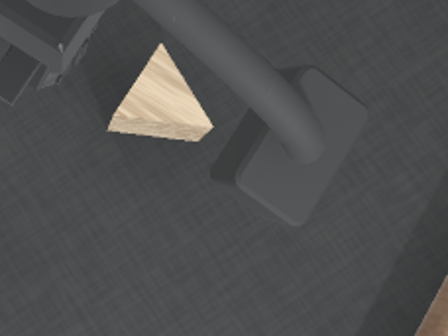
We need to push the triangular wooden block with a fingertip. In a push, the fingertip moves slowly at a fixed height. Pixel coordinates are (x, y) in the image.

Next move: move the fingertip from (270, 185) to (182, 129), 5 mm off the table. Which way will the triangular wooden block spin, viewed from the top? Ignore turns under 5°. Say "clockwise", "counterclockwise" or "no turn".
no turn

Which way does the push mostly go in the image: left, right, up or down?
left
